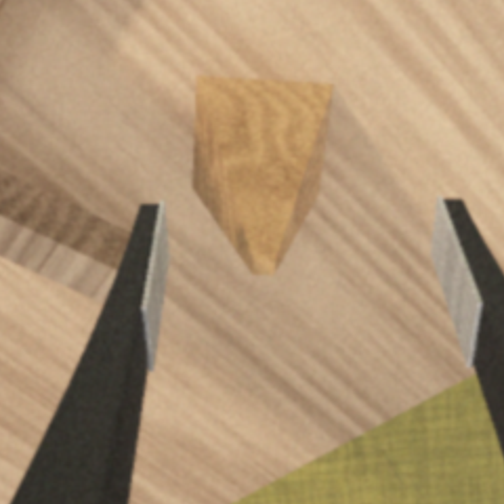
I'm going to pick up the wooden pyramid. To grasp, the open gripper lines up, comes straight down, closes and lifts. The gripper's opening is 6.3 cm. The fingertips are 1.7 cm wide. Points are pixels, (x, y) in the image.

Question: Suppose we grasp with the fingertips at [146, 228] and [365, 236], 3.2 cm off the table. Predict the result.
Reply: It's held firmly, and lifts cleanly.
